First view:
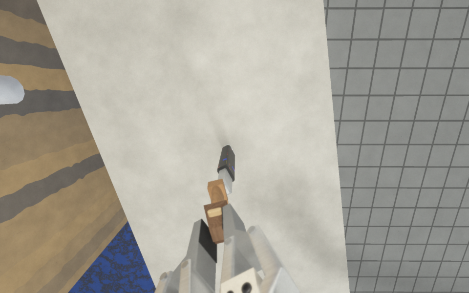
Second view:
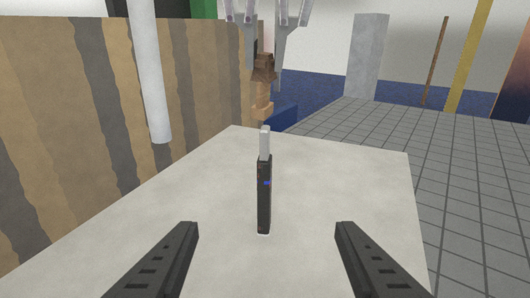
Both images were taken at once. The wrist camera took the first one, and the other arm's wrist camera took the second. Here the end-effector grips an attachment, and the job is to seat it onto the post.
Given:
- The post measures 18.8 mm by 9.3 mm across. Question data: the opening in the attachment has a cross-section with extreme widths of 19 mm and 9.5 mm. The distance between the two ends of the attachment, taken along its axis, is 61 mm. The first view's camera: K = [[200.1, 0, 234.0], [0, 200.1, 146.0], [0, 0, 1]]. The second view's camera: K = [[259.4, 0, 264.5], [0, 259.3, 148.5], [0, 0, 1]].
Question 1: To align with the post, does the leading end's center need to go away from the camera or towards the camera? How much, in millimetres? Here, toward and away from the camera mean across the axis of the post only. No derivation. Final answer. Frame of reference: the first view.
away, 2.2 mm

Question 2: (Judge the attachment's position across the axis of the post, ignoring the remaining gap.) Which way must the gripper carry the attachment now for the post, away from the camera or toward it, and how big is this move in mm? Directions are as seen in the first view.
Away from the camera, 2.2 mm.

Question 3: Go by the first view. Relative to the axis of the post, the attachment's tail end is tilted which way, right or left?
right

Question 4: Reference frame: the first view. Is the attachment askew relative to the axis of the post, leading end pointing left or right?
left

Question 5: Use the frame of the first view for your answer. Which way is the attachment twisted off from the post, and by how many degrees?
Clockwise, 15°

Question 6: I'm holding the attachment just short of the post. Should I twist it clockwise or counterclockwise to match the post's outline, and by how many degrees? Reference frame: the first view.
Counterclockwise, 15 degrees.

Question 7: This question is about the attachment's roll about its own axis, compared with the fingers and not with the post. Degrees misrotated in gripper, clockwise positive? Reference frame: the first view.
+17°

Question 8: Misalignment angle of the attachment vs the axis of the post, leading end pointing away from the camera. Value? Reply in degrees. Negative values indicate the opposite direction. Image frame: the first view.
-2

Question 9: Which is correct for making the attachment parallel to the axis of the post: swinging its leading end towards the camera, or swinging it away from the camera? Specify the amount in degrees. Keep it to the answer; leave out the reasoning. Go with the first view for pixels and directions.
away, 2°

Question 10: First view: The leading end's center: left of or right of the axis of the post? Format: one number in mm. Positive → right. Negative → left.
-6.1

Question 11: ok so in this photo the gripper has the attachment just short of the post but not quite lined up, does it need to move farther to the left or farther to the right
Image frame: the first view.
farther to the right

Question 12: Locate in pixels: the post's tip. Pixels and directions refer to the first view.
(224, 188)

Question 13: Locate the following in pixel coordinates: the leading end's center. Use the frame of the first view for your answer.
(218, 190)

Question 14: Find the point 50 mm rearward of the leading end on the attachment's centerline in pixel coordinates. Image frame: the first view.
(218, 223)

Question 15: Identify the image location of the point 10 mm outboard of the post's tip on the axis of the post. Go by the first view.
(223, 193)

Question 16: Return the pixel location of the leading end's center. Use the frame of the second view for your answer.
(262, 115)

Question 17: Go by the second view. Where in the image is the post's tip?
(264, 127)

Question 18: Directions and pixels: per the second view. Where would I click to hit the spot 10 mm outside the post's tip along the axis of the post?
(264, 118)

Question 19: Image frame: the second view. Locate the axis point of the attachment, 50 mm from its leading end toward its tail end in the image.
(264, 65)

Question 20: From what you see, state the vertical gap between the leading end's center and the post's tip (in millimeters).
11.2 mm

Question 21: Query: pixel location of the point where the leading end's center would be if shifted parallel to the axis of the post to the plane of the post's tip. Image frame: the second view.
(262, 125)

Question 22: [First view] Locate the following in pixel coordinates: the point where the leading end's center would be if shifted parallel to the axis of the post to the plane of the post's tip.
(219, 185)
